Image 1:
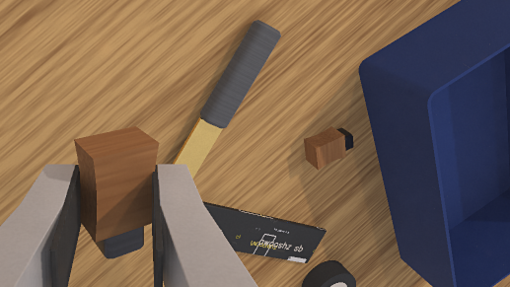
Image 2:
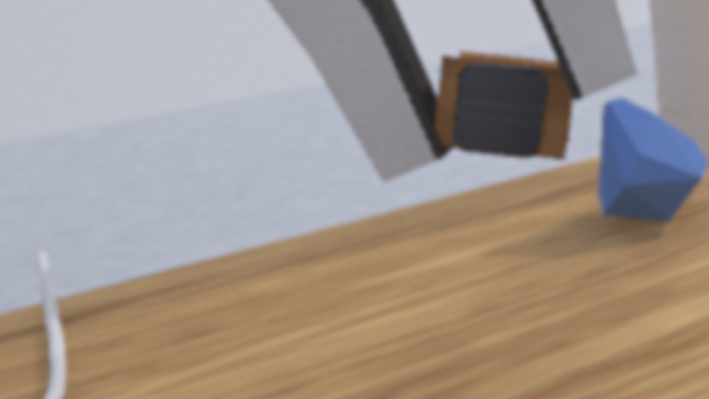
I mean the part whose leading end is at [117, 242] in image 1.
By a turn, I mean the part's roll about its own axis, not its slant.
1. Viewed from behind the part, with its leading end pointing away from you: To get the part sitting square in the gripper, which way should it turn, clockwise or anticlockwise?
clockwise

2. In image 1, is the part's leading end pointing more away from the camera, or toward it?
away

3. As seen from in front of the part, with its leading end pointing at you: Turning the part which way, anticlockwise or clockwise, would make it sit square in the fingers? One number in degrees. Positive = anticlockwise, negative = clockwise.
+29

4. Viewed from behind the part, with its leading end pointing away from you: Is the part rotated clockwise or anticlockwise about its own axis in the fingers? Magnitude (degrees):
29° anticlockwise
